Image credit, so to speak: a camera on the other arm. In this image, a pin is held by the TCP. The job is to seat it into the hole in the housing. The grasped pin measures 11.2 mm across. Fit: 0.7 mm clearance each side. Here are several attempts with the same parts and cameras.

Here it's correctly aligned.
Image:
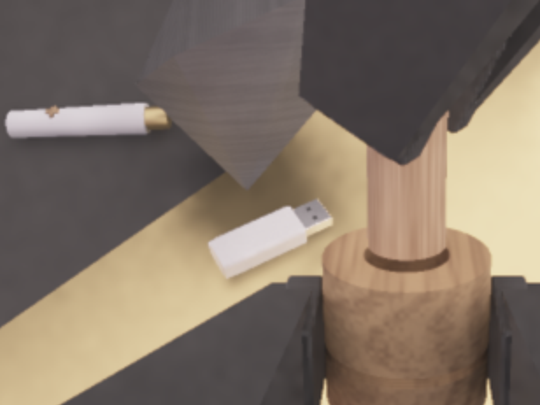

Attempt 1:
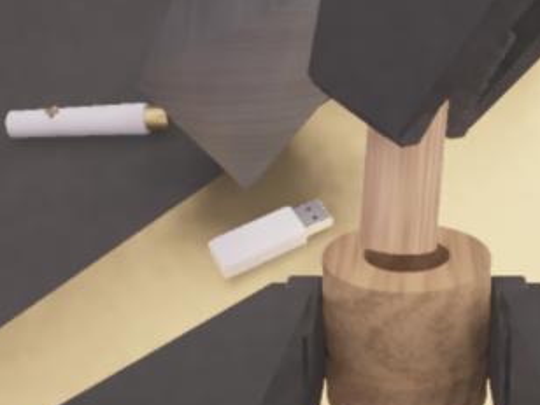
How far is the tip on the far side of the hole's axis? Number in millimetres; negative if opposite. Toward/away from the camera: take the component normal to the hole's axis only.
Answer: 0.7
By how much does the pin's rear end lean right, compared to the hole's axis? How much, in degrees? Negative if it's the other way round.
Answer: 4
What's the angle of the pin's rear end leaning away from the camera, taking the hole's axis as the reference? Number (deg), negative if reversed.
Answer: 10
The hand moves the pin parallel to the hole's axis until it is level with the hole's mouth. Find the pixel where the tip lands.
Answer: (397, 252)

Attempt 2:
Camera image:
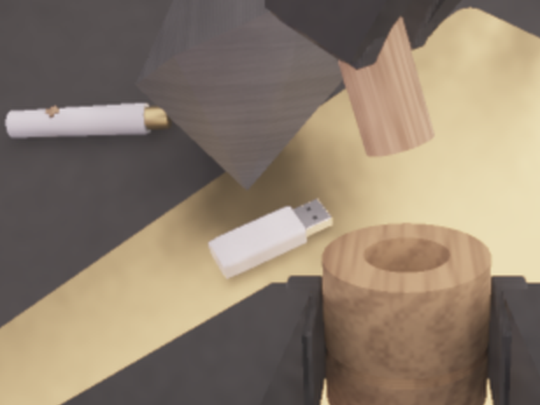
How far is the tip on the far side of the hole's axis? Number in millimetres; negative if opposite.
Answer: 14.2
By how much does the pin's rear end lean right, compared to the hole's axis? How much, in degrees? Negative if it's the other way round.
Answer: -16
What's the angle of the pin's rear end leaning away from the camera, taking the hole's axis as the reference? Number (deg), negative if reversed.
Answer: 4
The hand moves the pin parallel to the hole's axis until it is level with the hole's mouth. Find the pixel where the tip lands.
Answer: (400, 218)

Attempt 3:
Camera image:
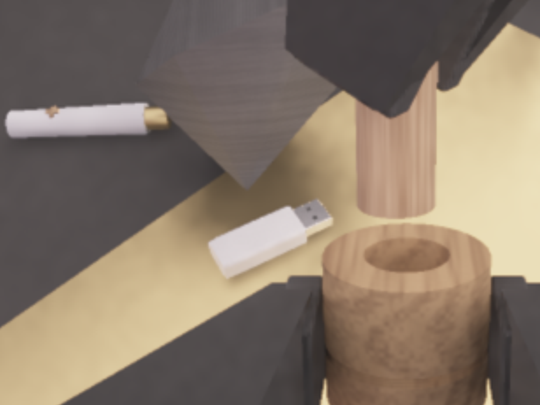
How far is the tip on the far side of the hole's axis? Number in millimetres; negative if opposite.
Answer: 0.3
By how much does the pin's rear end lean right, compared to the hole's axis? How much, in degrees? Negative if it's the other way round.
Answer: 0
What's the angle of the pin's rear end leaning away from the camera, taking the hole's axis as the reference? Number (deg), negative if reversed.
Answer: 0
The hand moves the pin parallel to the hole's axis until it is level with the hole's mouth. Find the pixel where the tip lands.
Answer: (396, 253)

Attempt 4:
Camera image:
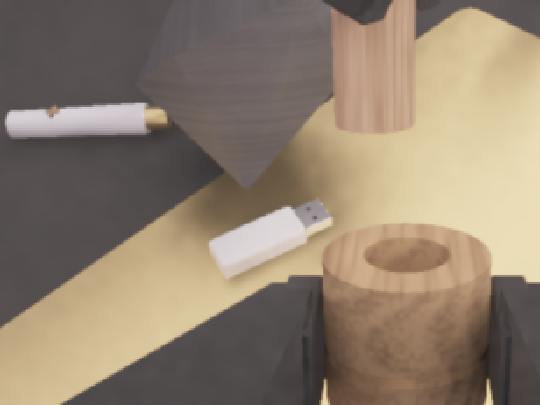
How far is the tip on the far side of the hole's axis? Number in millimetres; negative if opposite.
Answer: 2.6
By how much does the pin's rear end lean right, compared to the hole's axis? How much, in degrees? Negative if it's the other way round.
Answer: 0
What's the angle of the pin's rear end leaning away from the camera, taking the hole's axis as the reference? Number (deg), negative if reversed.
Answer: 0
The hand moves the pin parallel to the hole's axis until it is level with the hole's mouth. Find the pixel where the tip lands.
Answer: (375, 247)

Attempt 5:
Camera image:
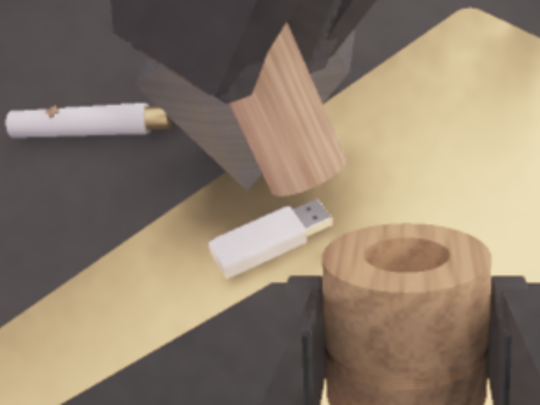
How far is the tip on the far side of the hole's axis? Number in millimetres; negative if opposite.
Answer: -0.8
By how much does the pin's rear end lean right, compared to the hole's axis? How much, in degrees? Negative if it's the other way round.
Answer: -21
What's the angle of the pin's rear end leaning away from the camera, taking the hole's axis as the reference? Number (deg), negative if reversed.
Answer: -2
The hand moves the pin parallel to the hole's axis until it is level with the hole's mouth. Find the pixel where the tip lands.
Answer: (312, 259)

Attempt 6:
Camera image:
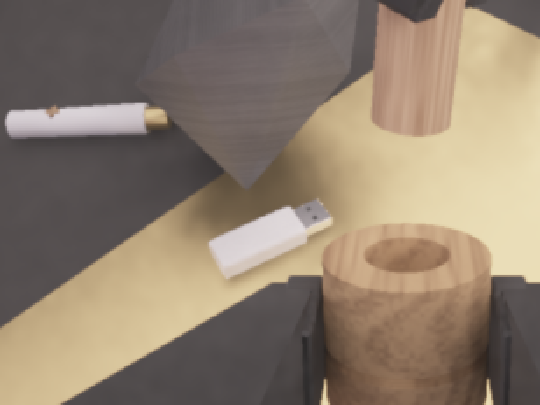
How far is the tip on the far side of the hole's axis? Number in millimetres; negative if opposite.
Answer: 1.5
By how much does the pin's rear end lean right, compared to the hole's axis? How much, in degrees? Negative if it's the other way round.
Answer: 5
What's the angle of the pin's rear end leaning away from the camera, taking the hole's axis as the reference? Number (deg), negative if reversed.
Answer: -8
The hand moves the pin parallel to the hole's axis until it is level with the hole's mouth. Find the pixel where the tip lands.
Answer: (410, 250)

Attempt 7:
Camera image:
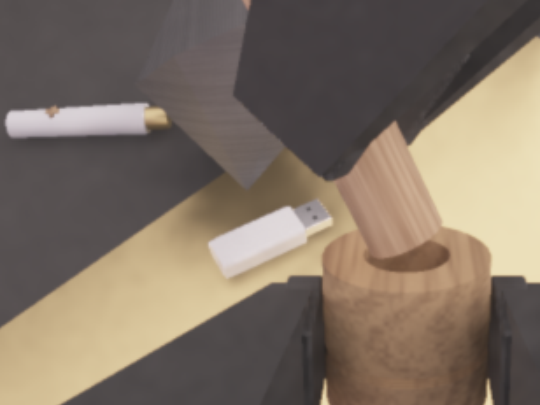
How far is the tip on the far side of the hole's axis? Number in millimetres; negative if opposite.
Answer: -1.5
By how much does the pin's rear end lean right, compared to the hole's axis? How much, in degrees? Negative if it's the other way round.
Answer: -25
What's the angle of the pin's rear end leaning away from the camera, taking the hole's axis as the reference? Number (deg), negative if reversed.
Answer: 1
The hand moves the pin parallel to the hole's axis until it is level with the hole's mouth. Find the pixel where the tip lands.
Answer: (406, 258)
